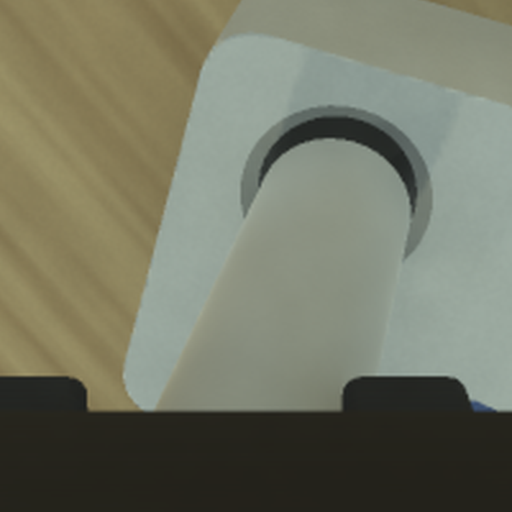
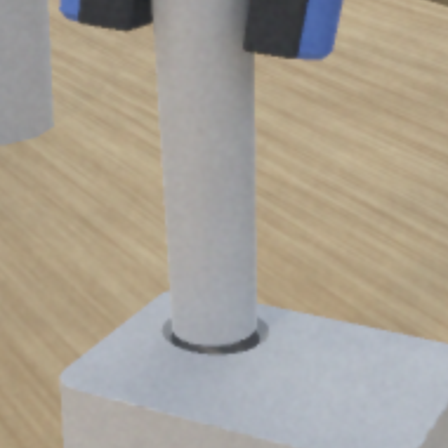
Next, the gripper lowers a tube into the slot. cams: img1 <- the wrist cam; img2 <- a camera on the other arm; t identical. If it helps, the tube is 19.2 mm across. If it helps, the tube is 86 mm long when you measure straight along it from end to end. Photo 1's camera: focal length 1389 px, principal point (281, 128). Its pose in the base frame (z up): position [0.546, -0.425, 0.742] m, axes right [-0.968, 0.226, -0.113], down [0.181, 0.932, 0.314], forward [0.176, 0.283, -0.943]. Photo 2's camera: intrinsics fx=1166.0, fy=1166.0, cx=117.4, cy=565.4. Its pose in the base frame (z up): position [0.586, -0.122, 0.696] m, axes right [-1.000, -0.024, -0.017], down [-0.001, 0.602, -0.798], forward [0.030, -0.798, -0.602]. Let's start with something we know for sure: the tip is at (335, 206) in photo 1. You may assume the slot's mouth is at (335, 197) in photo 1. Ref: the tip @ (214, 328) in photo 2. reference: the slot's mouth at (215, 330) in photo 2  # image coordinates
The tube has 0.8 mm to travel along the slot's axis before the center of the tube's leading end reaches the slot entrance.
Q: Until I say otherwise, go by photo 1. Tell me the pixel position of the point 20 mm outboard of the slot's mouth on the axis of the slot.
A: (322, 261)
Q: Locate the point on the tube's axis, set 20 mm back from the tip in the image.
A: (311, 278)
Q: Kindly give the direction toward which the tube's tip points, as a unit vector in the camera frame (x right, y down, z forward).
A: [0.17, -0.35, 0.92]
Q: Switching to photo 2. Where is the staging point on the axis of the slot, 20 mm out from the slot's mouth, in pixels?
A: (218, 245)
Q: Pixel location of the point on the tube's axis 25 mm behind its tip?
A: (210, 222)
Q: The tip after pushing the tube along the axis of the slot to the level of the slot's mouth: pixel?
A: (214, 332)
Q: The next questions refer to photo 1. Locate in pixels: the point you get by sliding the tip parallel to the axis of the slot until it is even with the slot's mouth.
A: (335, 204)
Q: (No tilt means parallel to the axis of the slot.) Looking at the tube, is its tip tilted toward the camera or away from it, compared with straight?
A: toward
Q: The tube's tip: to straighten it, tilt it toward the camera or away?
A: Away, by 2.9°.
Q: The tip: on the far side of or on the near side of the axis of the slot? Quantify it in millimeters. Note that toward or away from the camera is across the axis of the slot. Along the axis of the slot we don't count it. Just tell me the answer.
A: 1 mm to the far side
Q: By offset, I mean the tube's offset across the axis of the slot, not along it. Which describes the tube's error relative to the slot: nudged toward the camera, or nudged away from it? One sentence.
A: It's nudged away from the camera.
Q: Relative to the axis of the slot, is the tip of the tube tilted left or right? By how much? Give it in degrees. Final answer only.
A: 2.9° right
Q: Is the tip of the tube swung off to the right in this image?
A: Yes.
